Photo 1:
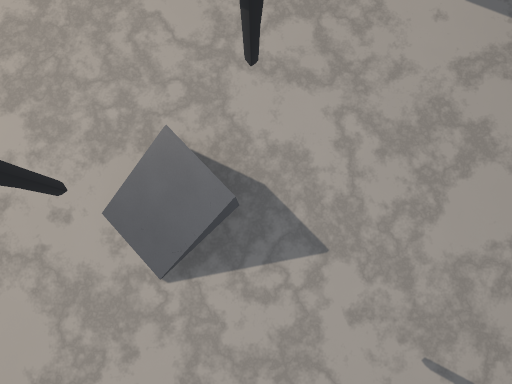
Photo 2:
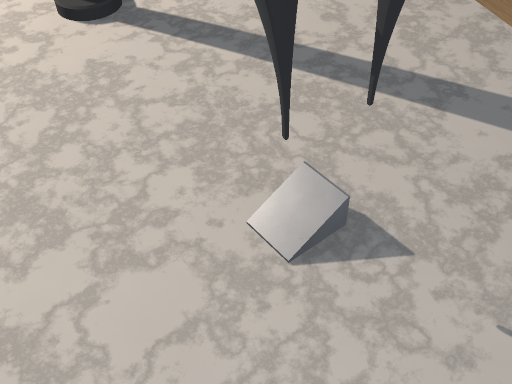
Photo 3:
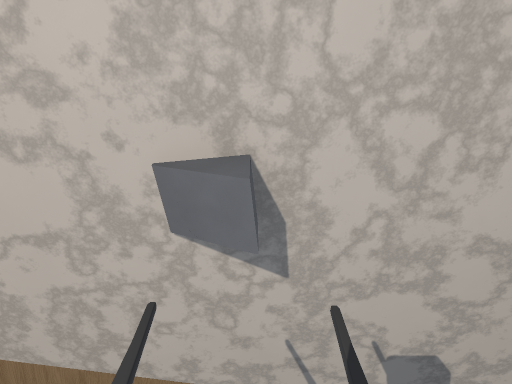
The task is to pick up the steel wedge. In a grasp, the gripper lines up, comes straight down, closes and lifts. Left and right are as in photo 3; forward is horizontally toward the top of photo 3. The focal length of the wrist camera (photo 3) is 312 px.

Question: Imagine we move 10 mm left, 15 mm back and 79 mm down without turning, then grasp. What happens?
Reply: It slips out of the fingers as they lift.

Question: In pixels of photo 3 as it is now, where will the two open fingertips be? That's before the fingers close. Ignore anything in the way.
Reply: (176, 225) and (288, 228)

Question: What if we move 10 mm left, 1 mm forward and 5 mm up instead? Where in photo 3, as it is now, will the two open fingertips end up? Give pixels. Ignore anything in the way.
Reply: (129, 313) and (311, 316)

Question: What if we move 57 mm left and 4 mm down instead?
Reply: (30, 299) and (203, 302)

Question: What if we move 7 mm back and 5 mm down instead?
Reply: (161, 306) and (326, 309)

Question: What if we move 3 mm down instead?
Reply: (158, 300) and (329, 303)

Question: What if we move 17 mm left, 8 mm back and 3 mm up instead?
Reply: (119, 322) and (292, 325)

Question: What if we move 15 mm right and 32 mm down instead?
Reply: (201, 254) and (345, 258)

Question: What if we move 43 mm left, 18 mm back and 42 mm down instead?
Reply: (106, 268) and (238, 271)

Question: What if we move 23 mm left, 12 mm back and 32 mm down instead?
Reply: (132, 274) and (272, 277)
